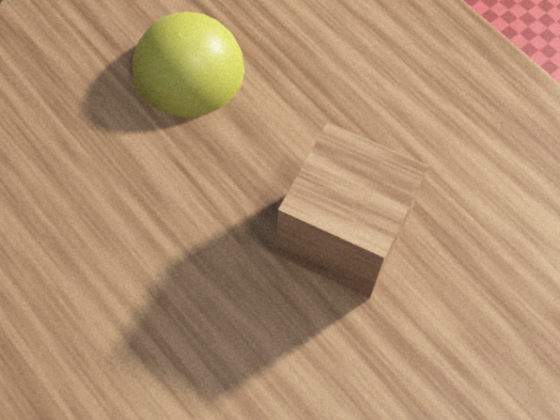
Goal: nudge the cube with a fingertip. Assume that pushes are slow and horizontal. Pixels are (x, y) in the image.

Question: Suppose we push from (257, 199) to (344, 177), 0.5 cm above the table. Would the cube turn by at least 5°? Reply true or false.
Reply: true
